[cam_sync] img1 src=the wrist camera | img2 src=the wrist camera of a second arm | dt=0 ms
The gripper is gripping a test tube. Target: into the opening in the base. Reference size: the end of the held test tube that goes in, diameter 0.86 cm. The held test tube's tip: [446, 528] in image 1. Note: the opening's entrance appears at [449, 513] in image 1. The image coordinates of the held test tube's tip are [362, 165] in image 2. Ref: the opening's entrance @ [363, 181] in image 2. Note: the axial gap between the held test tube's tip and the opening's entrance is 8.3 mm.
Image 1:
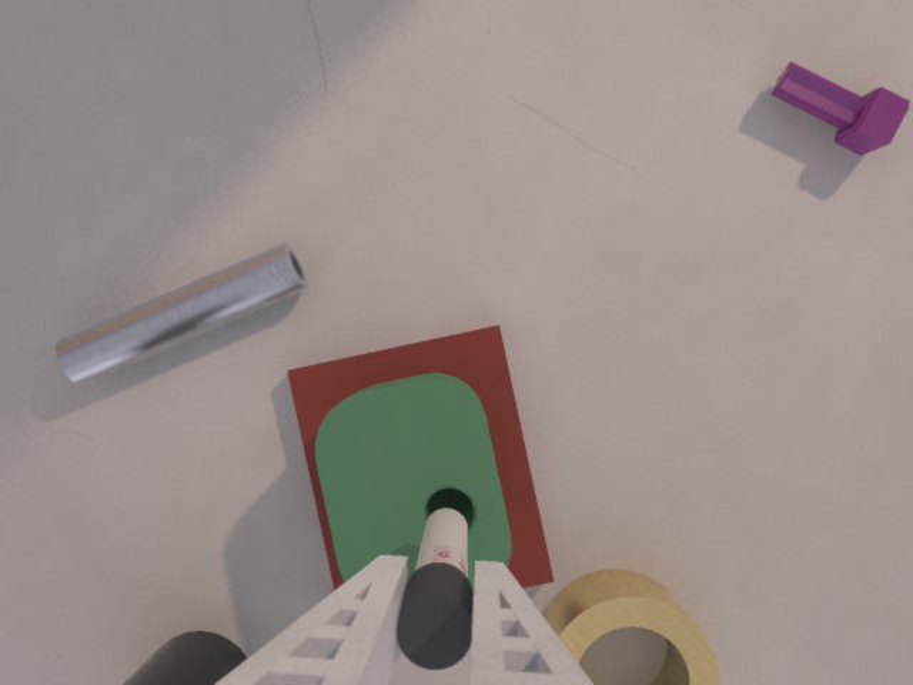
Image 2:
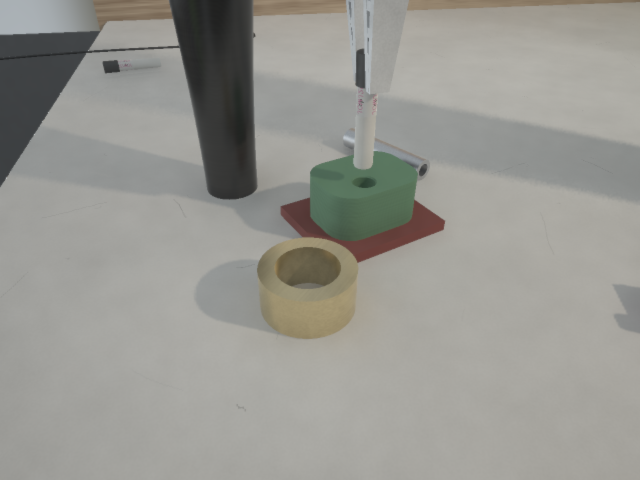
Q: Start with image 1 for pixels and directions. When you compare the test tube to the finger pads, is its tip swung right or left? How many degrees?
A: left, 1°
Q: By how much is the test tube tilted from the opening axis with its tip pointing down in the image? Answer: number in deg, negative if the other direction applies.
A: 0
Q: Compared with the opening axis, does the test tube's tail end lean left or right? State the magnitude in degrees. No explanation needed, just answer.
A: 0°
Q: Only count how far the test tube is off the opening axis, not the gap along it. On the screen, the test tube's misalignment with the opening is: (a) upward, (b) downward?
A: (b) downward
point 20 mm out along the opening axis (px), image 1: [446, 540]
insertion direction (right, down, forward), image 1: [0.02, -0.01, 1.00]
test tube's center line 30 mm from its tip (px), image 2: [366, 100]
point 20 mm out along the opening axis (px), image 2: [366, 141]
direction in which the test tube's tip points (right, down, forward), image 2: [0.00, 0.81, 0.59]
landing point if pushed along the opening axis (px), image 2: [361, 181]
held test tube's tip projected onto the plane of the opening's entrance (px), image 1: [447, 517]
